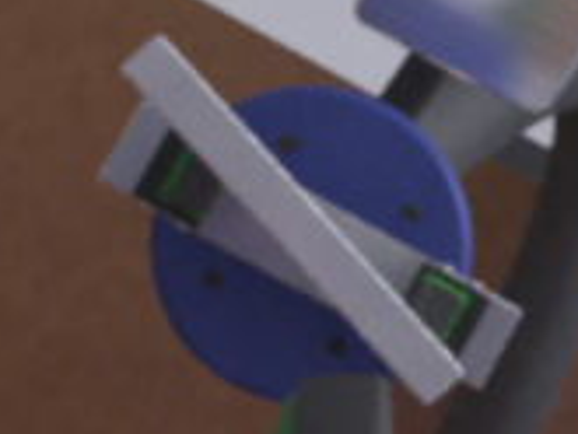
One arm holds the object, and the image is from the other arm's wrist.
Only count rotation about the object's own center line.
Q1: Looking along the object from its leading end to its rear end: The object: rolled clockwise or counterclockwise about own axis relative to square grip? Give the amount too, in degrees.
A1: Clockwise, 19°
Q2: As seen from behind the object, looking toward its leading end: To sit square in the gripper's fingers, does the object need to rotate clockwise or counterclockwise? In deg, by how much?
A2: Clockwise, 19°
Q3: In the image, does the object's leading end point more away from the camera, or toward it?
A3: Toward
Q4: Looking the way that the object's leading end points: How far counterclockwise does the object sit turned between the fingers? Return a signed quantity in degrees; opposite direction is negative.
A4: +19
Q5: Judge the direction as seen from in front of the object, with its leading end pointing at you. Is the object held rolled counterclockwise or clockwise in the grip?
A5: Clockwise
